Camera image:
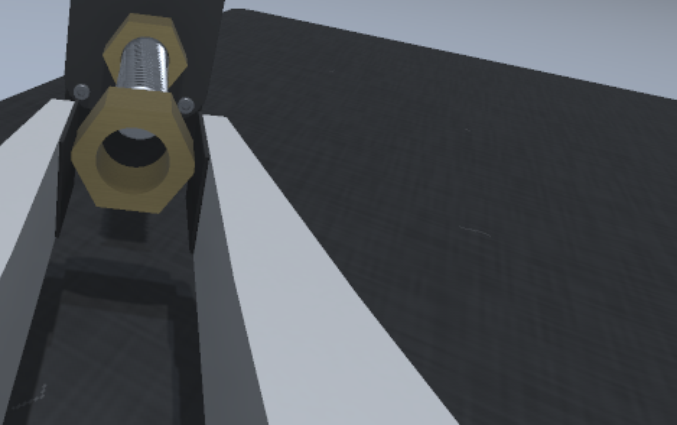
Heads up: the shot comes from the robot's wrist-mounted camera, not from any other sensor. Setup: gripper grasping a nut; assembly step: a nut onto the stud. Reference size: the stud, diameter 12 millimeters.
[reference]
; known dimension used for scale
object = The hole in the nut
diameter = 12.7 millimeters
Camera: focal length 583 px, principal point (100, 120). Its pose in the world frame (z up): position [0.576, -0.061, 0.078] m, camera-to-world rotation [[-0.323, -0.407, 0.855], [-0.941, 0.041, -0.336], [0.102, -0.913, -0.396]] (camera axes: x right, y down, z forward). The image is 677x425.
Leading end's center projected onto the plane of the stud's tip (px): (137, 117)
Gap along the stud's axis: 10 mm
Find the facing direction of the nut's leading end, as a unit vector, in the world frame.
[0.91, -0.42, 0.00]
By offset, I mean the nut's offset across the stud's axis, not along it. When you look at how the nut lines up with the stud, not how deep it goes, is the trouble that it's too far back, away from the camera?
Yes
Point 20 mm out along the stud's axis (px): (135, 158)
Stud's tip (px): (139, 114)
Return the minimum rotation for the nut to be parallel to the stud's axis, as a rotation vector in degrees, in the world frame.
[0, 0, 0]
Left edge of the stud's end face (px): (111, 111)
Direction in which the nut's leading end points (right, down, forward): [0.10, -0.39, 0.92]
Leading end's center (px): (135, 137)
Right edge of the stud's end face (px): (168, 116)
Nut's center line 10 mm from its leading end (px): (132, 161)
